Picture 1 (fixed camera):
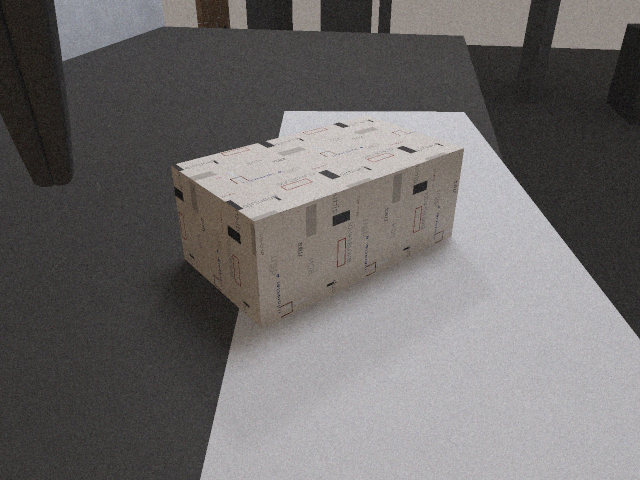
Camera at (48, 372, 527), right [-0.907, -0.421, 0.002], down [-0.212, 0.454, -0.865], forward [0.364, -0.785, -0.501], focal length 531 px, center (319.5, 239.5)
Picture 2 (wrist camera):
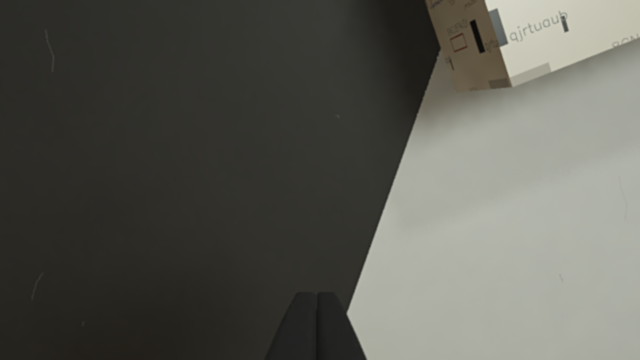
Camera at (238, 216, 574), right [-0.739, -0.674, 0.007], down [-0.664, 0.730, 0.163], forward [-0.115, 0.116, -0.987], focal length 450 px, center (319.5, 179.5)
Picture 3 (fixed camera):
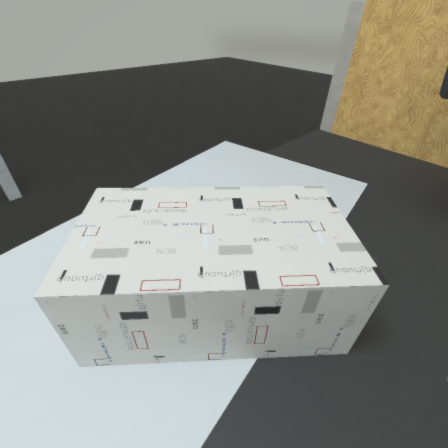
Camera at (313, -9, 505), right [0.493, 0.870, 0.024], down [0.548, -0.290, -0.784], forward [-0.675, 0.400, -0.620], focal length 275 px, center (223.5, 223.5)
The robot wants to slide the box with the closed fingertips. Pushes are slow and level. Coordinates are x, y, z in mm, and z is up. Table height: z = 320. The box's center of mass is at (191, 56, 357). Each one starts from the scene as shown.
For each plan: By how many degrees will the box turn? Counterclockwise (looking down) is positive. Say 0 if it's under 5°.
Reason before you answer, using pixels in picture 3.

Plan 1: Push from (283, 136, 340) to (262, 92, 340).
Center of mass: (214, 266)
Path: (387, 332) to (315, 335)
Looking along the push, its line passes 48 mm left of the center of mass.
Pushing on the left turns it clockwise.
Answer: -11

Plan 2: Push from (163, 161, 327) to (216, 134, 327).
Center of mass: (214, 266)
Path: (291, 231) to (309, 277)
Looking along the push, its line passes 81 mm left of the center of mass.
Pushing on the left turns it clockwise.
Answer: -21
